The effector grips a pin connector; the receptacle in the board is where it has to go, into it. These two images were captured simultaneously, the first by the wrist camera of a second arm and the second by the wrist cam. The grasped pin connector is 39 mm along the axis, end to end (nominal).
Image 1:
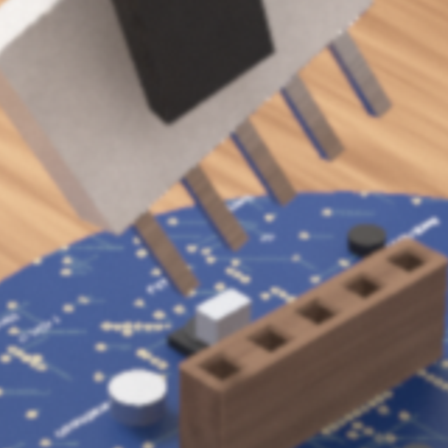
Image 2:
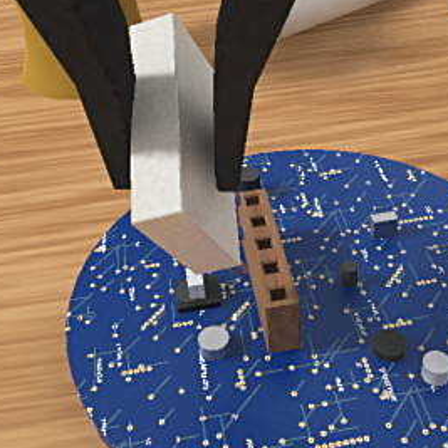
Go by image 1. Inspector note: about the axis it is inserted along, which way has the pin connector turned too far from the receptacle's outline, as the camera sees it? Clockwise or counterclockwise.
clockwise
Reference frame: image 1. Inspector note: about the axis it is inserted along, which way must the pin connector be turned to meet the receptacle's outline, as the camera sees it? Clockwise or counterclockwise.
counterclockwise
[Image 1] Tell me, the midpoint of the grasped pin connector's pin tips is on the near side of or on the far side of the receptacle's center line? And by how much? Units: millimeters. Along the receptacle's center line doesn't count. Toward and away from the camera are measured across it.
4.0 mm to the far side
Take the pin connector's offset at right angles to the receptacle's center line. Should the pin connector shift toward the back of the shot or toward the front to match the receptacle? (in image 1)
Toward the front
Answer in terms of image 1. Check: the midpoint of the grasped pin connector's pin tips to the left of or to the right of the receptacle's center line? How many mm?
4.1 mm left
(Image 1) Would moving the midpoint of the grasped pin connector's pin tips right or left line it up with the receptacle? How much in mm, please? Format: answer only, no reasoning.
4.1 mm right
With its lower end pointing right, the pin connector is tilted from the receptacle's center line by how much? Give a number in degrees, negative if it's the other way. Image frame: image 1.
+30
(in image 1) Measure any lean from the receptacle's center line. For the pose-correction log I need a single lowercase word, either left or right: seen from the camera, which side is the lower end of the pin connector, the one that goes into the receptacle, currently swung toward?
right
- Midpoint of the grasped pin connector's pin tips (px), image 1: [285, 198]
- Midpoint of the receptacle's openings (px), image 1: [317, 311]
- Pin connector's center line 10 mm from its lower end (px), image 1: [243, 134]
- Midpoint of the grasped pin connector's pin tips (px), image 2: [235, 202]
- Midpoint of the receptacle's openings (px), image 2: [264, 242]
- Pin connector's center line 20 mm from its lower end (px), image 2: [198, 160]
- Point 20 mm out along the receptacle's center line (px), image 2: [259, 172]
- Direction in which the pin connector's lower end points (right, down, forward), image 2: [0.35, 0.44, 0.83]
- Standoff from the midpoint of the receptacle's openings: 13.1 mm
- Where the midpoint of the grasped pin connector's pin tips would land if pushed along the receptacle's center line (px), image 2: [240, 246]
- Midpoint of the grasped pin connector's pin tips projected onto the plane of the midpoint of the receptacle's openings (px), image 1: [283, 291]
